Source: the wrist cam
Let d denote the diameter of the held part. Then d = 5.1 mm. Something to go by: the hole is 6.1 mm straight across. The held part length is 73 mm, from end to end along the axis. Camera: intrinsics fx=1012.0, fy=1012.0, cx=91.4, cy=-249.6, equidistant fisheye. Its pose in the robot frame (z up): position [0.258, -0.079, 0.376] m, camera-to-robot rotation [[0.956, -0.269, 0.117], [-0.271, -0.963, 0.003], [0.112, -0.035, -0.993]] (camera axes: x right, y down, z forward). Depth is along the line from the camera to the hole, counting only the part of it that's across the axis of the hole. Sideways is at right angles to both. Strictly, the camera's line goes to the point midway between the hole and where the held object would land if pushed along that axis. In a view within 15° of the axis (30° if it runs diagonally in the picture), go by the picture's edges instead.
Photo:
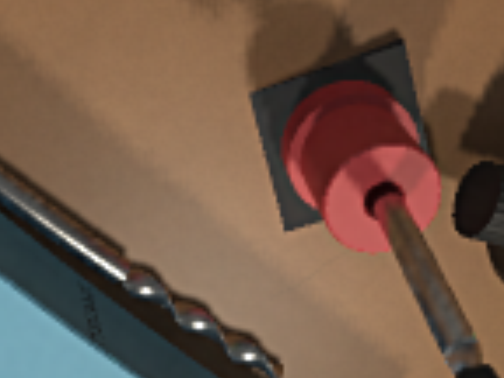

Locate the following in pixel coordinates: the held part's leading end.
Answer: [387, 204]

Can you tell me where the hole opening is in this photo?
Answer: [384, 200]

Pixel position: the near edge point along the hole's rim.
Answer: [375, 186]

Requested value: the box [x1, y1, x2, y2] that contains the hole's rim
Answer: [365, 182, 402, 217]

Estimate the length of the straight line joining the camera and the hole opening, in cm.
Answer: 16.5 cm

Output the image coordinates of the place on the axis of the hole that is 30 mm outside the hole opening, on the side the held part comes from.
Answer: [444, 292]

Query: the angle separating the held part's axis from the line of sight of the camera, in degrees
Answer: 46

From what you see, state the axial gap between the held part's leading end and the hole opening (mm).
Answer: 1

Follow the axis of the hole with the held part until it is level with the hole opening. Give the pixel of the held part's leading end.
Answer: [386, 202]

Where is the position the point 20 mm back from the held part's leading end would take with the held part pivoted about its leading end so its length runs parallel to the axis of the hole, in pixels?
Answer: [426, 262]

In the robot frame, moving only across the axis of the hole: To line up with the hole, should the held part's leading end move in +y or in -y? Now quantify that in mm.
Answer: 0 mm

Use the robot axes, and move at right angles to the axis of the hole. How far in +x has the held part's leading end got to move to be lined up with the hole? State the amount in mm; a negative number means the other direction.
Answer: 0

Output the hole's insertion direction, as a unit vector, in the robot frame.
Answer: [0.12, 0.00, -0.99]

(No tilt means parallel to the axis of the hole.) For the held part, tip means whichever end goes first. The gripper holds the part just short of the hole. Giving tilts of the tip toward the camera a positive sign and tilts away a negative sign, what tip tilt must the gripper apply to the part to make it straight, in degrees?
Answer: -15°

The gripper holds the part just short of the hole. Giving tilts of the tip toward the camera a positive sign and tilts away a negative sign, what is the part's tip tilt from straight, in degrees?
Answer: +15°

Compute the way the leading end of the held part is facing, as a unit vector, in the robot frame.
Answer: [0.11, 0.27, -0.96]
